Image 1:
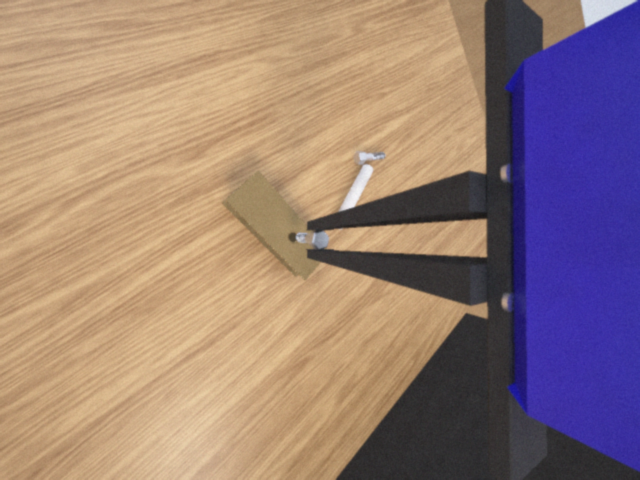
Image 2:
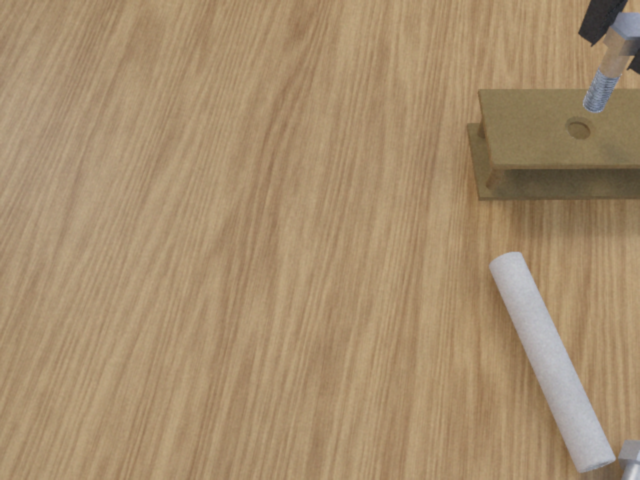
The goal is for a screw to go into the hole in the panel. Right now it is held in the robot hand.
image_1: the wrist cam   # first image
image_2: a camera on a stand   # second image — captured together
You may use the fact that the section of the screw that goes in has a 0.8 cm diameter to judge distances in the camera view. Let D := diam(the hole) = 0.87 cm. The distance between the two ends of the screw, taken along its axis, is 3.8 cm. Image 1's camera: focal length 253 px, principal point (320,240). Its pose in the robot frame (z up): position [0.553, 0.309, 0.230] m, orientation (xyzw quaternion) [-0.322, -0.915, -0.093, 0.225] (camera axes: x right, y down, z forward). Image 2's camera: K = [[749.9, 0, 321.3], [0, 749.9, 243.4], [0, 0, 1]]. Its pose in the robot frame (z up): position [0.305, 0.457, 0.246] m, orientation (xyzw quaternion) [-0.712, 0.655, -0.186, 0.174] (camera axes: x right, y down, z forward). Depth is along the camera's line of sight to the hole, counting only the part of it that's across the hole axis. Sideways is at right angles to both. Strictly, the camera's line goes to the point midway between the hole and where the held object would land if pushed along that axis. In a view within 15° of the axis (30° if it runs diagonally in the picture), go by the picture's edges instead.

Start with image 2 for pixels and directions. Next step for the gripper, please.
It's lined up and straight, so guide it straight in.
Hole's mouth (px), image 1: (293,237)
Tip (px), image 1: (300,237)
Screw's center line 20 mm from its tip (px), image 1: (310,238)
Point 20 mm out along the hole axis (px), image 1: (303,237)
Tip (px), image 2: (593,105)
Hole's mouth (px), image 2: (580,128)
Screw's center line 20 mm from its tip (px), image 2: (612,65)
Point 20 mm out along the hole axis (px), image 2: (599,93)
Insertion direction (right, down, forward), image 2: [-0.04, 0.49, 0.87]
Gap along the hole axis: 13 mm
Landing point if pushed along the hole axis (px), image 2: (580,128)
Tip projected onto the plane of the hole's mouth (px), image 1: (293,237)
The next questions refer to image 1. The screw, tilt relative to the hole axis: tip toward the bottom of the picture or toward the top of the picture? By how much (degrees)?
2° up
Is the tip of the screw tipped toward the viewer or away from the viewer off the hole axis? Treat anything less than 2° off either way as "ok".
ok
